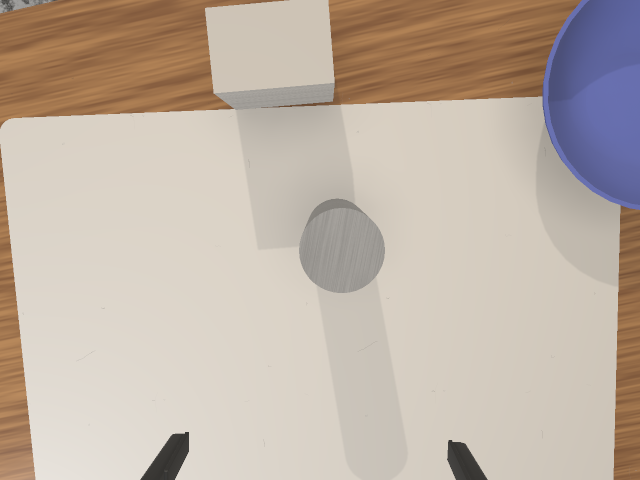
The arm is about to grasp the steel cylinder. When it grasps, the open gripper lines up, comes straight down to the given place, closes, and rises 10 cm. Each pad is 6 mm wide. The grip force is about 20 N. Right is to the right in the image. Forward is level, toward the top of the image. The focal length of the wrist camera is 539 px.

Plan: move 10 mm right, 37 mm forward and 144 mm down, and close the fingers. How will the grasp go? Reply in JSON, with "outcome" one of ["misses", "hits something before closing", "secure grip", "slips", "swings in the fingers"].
{"outcome": "secure grip"}

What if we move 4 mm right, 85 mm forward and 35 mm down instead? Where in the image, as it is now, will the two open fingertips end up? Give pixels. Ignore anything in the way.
[222, 141] and [444, 147]

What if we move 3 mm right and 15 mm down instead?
[212, 417] and [447, 424]
